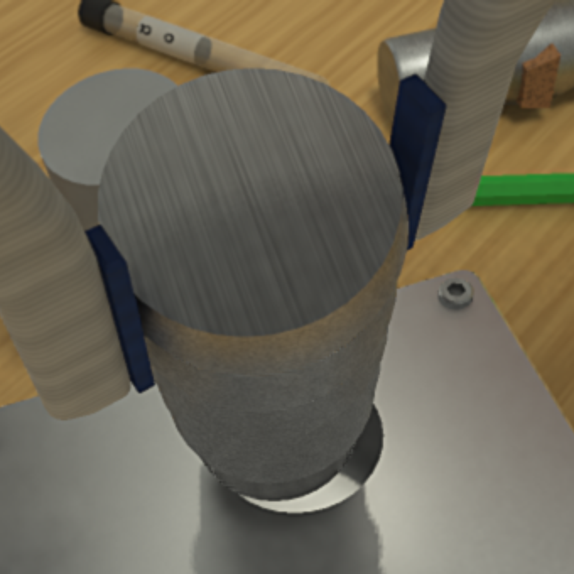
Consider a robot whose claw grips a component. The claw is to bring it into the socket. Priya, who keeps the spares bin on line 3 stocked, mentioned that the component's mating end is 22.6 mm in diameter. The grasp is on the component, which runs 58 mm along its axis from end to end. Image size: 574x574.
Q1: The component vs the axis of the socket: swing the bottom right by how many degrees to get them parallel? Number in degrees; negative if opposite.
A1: 1
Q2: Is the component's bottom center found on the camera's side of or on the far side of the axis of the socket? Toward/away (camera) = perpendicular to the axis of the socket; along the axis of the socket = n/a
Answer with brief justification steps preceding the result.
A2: Bottom at [275, 421], socket at [296, 435]
Gap along the axis ≈ 6.6 mm
Pushed straight in, it lands at [278, 446]
Its miss has a component of 9.2 px towards the camera
Scale that way ≈ 5.96 px/mm
Offset = 9.2 / 5.96 = 1.5 mm
Answer: camera's side
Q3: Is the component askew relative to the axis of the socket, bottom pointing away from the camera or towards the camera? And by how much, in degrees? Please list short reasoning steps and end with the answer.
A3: Bottom at [275, 421]
50 mm back along its center line: [254, 246]
If it were straight, that would be at [234, 118]
The difference has a component of 111.3 px towards the camera
At about 7.85 px/mm, that's 111.3 / 7.85 = 14.2 mm
Its upper end leans asin(14.2 / 50) = 16° that way, so its bottom points away from the camera
Answer: away, 16°
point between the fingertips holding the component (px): [270, 303]
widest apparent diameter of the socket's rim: 172 px
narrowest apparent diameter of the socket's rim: 145 px
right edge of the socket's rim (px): [382, 425]
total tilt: 16°
